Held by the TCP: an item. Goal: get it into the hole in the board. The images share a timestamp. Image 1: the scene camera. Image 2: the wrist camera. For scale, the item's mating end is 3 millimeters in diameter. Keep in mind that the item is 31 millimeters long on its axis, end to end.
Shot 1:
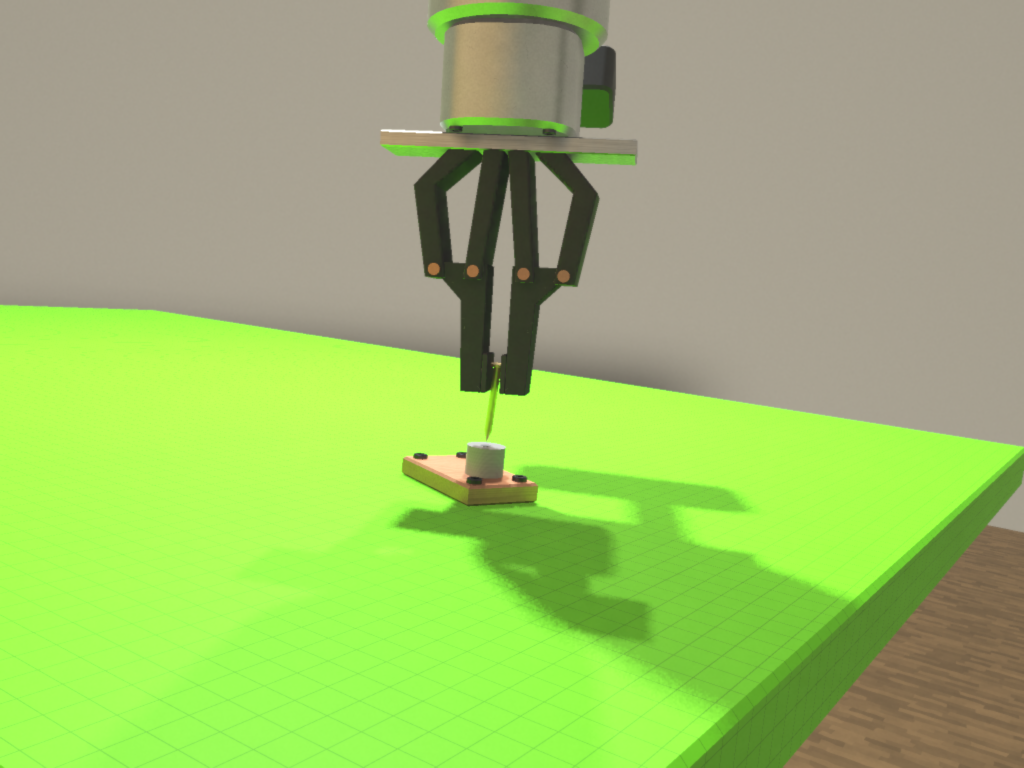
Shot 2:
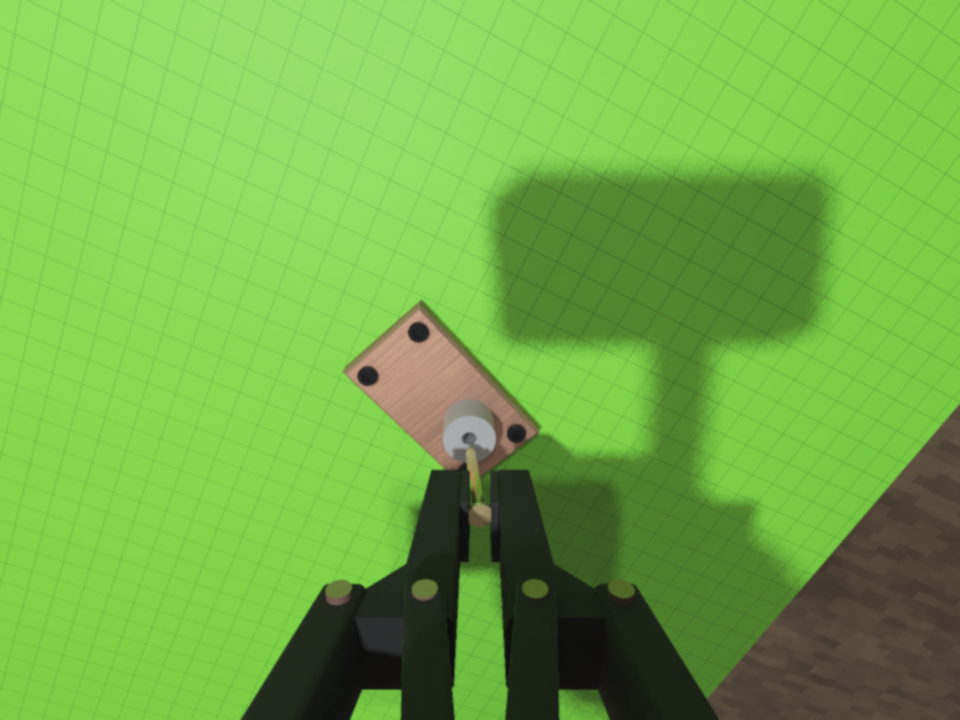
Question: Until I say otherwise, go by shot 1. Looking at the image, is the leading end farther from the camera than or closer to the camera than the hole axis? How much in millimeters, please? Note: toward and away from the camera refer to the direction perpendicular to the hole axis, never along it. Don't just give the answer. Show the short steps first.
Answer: Shot 1: leading end at (486, 441), hole at (486, 445)
Shot 2: leading end at (469, 445), hole at (469, 439)
Let g be the gap along the axis, d the offset away from shot 1's camera, and s the offset to the right in shot 1
s ≈ -0.2 mm
In shot 1 it looks 1.7 mm out along the axis: 0.98 g + 0.18 d = 1.7
In shot 2 it looks 1.7 mm out along the axis: 0.49 g - 0.87 d - 0.11 s = 1.7
Solving: g = 1.9 mm, d = -0.9 mm
Answer: Closer, 0.9 mm

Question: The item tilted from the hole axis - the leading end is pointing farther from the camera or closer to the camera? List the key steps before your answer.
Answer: If it were straight, the item would be seen about 80° from end-on
It's seen about 77° from end-on
Its rear end leans 80 - 77 = 3° closer to the camera, so its leading end points farther from the camera
Answer: Farther

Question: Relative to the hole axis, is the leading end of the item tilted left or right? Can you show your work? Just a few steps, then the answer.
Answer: Leading end at (486, 441)
30 mm back along its center line: (497, 367)
If it were straight, that would be at (493, 366)
The difference has a component of 4.2 px right
At about 2.55 px/mm, that's 4.2 / 2.55 = 1.6 mm
Its rear end leans asin(1.6 / 30) = 3° that way, so its leading end points left
Answer: Left
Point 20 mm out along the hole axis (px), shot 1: (491, 395)
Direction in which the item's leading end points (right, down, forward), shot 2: [-0.10, -0.40, 0.91]
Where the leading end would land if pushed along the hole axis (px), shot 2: (469, 442)
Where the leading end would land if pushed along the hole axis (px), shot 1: (486, 445)

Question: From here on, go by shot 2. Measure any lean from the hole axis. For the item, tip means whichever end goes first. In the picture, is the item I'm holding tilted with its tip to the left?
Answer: Yes

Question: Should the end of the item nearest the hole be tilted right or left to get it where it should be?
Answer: right
